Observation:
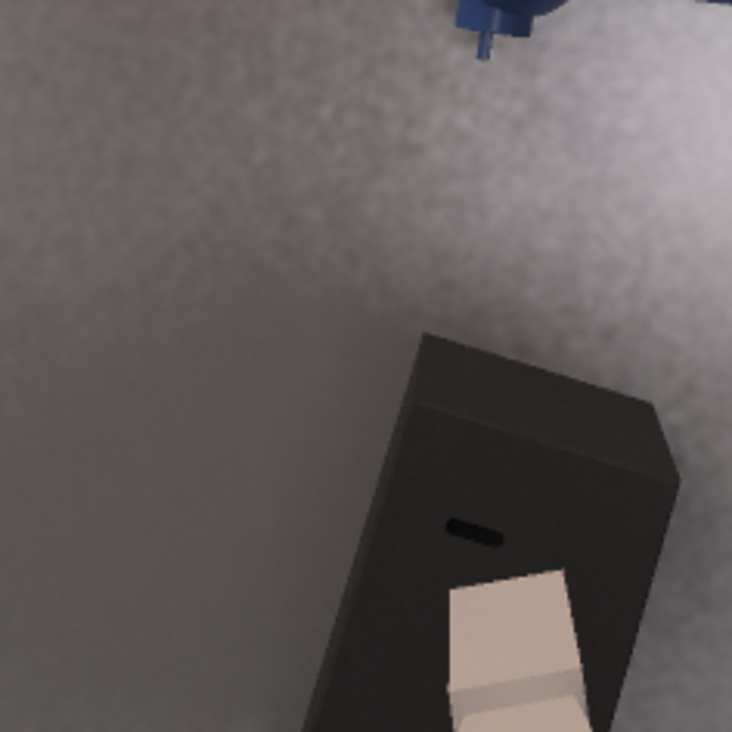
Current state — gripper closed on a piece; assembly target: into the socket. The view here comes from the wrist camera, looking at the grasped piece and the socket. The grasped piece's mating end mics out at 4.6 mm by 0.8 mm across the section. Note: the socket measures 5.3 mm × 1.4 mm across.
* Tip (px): (509, 582)
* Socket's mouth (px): (474, 533)
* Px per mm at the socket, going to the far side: 12.0
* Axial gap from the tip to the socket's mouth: 12 mm
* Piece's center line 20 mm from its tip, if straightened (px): (512, 706)
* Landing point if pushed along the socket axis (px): (507, 526)
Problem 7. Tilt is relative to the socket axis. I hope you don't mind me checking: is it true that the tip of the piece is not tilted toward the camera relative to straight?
Yes
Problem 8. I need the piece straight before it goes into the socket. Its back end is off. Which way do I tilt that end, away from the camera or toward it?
Away from the camera.
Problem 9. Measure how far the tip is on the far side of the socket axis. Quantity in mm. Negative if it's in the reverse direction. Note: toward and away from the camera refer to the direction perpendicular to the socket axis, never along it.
0
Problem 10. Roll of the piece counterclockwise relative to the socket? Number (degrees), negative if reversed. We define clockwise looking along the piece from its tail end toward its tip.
26
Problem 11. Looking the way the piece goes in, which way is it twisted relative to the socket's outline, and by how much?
Counterclockwise, 26°
